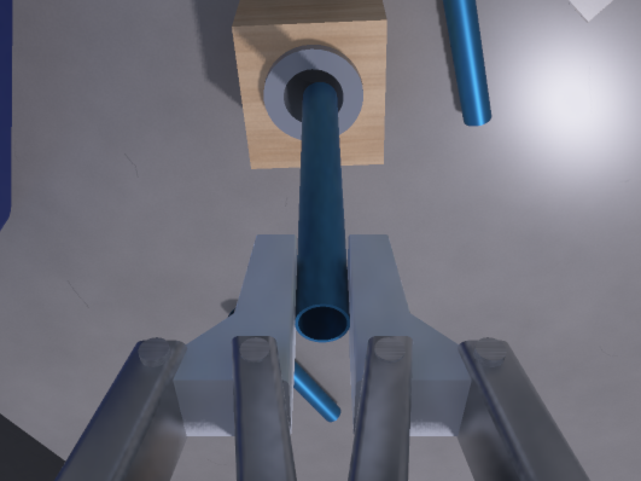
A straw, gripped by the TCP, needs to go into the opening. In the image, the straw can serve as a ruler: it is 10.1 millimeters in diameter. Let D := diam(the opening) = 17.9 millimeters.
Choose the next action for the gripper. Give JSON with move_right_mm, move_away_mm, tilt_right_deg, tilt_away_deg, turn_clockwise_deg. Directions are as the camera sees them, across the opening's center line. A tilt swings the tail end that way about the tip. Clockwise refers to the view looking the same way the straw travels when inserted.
{"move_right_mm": -1.9, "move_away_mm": 1.1, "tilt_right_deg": 0, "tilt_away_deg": 0, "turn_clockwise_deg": 0}

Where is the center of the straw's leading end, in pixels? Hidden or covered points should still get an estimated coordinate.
[319, 98]

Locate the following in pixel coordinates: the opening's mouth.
[313, 97]

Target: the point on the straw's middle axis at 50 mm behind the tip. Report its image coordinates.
[321, 196]

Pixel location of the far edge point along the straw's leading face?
[319, 113]

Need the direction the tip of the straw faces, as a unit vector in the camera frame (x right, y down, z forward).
[-0.01, -0.64, 0.77]

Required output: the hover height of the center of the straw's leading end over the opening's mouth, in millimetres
3 mm

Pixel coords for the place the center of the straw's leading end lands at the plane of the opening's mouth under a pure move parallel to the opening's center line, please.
[319, 94]

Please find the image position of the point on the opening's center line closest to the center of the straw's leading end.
[313, 101]

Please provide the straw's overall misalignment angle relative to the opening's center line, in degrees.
0.3 degrees
